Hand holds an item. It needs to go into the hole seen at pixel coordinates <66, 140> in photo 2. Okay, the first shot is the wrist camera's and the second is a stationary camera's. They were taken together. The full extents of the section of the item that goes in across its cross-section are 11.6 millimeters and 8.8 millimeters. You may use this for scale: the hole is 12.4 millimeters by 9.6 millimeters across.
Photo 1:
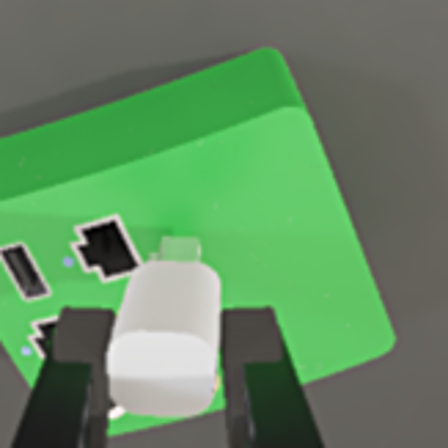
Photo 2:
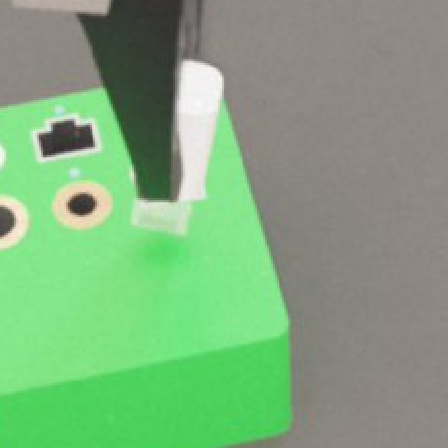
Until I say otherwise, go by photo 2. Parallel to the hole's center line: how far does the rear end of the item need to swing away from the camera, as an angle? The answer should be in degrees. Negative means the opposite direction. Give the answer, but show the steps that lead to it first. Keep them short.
Tip at (160, 218)
30 mm back along its center line: (177, 121)
If it were straight, that would be at (150, 125)
The difference has a component of 2.8 px away from the camera
At about 3.85 px/mm, that's 2.8 / 3.85 = 0.7 mm
Its rear end leans asin(0.7 / 30) = 1° that way, so its tip points toward the camera
Answer: -1
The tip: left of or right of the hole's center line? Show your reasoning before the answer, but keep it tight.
Tip at (160, 218), hole at (66, 140)
Gap along the axis ≈ 6.0 mm
Pushed straight in, it lands at (161, 236)
Its miss has a component of 82.8 px right
Scale that way ≈ 4.67 px/mm
Offset = 82.8 / 4.67 = 17.7 mm
Answer: Right
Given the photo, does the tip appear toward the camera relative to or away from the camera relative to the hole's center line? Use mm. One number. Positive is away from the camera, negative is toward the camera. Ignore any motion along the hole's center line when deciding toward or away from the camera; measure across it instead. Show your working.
Photo 2: tip at (160, 218), hole at (66, 140)
Photo 1: tip at (180, 264), hole at (64, 342)
Let g be the gap along the axis, d the offset away from photo 2's camera, and s the offset to the right in photo 2
s ≈ 17.7 mm
In photo 2 it looks -18.7 mm out along the axis: 0.64 g + 0.76 d - 0.02 s = -18.7
In photo 1 it looks 17.7 mm across the axis (right is positive): -0.89 d - 0.46 s = 17.7
Solving: g = 5.8 mm, d = -29.0 mm
Answer: -29.0
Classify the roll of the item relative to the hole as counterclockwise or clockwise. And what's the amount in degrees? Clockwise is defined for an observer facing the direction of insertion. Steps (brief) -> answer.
Across its tip, its midline runs from (132, 212) to (187, 224)
Matched to the hole, that would run from (133, 220) to (186, 216)
So it's rolled about 22° clockwise
Answer: Clockwise, 22 degrees
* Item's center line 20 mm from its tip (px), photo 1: (172, 312)
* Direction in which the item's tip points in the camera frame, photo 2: [-0.16, 0.61, 0.77]
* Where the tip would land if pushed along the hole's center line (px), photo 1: (180, 248)
